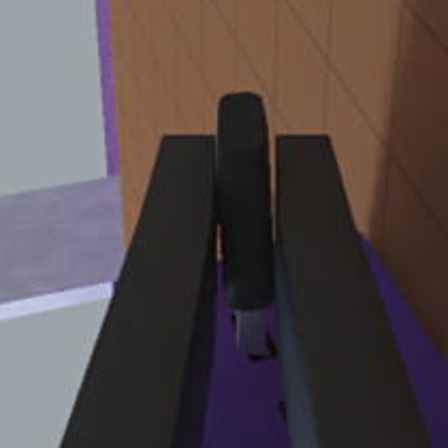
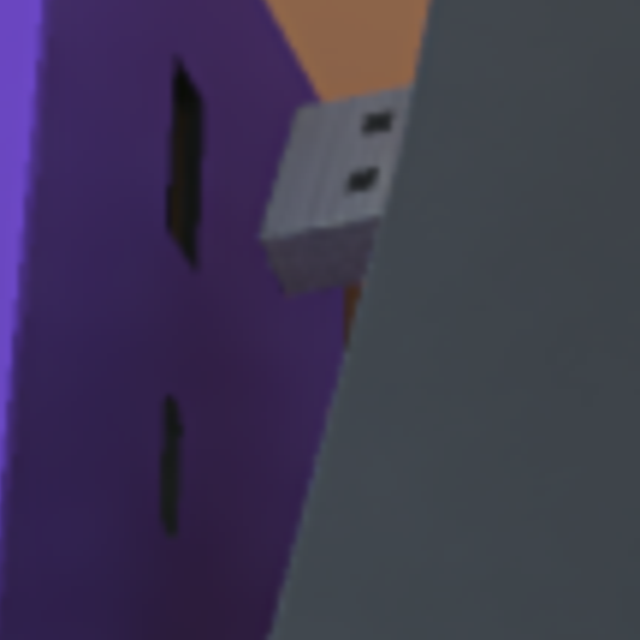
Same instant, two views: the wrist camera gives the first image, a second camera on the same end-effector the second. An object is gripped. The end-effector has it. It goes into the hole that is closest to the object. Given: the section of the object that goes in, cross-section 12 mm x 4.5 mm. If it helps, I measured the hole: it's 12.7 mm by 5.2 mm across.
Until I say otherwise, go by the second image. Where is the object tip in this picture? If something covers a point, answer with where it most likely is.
(289, 200)
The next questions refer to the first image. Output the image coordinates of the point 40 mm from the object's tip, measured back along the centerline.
(241, 134)
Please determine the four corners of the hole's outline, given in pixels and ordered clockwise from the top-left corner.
(229, 315), (257, 308), (280, 356), (250, 363)
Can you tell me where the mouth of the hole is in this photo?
(254, 335)
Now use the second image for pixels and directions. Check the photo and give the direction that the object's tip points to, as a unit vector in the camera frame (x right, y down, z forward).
[-0.95, 0.20, 0.22]
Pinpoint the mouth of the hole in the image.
(185, 162)
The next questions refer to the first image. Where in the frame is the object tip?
(252, 328)
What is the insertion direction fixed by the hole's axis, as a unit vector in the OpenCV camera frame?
[0.01, 0.85, 0.53]
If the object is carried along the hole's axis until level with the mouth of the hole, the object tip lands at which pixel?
(252, 360)
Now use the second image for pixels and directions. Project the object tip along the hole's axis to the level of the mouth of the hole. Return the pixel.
(168, 225)
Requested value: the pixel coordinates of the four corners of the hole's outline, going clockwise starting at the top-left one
(174, 50), (205, 102), (197, 277), (165, 227)
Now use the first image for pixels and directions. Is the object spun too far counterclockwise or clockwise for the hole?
Clockwise
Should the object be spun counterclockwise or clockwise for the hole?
Counterclockwise
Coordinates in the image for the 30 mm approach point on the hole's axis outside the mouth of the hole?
(252, 193)
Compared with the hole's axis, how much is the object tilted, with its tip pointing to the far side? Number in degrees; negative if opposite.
4
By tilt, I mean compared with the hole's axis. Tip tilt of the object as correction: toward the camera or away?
As correction, the tip should be tilted 4° toward the camera.
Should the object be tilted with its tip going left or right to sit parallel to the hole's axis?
left
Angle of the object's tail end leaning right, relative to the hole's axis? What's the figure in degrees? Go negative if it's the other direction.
-2
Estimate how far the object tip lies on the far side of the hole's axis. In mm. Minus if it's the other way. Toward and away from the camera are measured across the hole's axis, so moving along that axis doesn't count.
-6.3
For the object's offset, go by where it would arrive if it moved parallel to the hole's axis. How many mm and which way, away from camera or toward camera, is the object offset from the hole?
6.3 mm toward the camera.
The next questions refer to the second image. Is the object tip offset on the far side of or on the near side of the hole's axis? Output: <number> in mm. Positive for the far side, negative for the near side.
-5.3
